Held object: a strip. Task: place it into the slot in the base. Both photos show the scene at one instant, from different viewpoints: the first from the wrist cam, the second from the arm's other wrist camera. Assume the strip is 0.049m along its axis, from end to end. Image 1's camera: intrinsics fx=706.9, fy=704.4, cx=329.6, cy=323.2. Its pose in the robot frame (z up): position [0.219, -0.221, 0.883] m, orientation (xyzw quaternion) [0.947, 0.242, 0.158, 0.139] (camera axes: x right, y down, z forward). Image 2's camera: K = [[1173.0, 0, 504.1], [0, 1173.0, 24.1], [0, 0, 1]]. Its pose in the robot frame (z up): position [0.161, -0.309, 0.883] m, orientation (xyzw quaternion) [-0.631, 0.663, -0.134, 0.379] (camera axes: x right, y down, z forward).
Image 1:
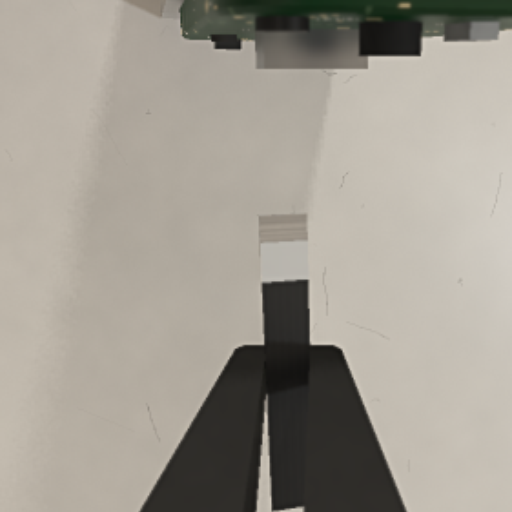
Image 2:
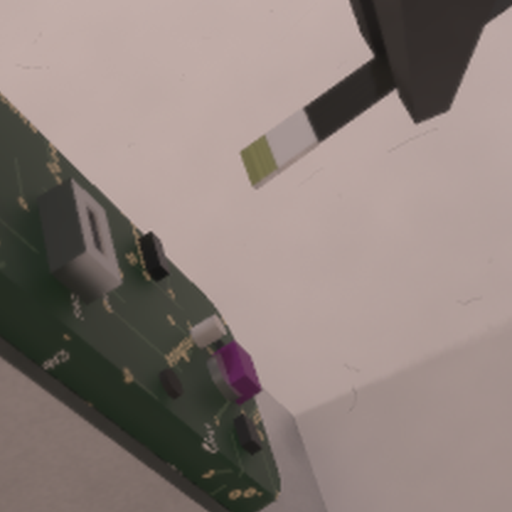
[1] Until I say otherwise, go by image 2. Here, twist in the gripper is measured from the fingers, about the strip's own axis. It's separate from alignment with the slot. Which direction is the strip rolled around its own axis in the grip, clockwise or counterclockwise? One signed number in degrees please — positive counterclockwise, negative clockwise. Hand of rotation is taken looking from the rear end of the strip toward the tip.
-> -16
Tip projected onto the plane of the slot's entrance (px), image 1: [279, 68]
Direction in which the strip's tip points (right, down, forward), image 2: [-0.81, 0.58, -0.02]
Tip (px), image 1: [282, 214]
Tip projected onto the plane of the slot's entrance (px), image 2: [107, 256]
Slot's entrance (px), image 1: [310, 68]
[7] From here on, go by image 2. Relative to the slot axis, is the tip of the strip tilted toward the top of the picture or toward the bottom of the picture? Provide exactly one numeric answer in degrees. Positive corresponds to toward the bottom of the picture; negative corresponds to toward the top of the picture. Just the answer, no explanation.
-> 4
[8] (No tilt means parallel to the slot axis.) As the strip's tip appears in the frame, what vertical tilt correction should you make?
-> Tip tilted up
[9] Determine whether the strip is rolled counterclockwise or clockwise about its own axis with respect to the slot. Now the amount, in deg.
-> Clockwise, 2 deg
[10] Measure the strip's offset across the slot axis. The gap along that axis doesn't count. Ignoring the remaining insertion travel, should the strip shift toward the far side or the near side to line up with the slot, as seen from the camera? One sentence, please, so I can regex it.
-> It should shift toward the far side.
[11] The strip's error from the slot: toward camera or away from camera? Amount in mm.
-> Toward camera, 2.1 mm.
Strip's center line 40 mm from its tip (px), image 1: [291, 459]
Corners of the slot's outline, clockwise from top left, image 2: [86, 203], [95, 212], [106, 256], [96, 247]
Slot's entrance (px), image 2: [96, 229]
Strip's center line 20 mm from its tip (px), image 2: [375, 79]
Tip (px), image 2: [247, 170]
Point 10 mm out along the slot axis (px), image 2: [164, 187]
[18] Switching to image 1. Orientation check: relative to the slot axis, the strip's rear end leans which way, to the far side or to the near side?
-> Near side
